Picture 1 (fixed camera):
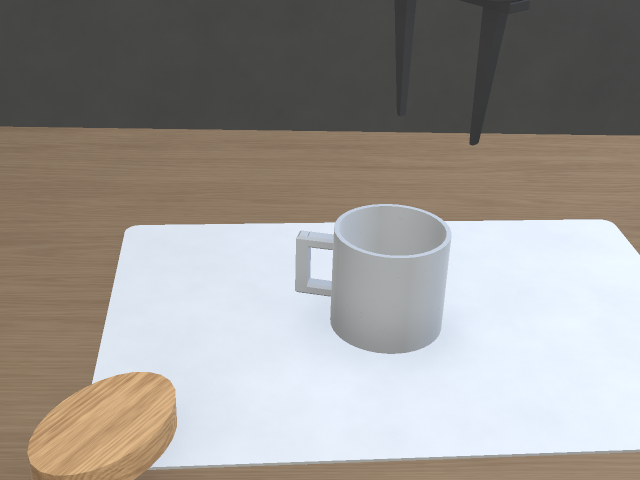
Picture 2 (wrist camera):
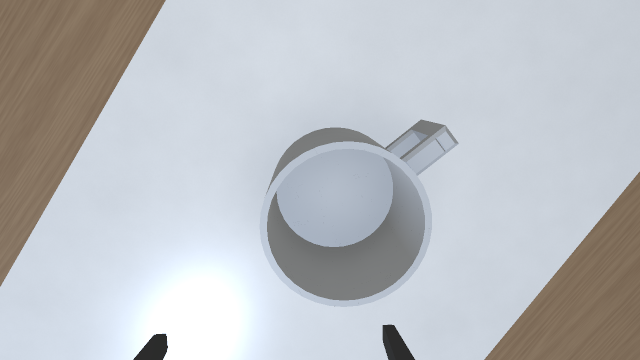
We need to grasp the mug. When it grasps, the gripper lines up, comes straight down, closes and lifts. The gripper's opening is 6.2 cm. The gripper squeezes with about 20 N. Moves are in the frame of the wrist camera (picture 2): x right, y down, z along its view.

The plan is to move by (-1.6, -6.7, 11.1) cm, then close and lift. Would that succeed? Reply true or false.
false
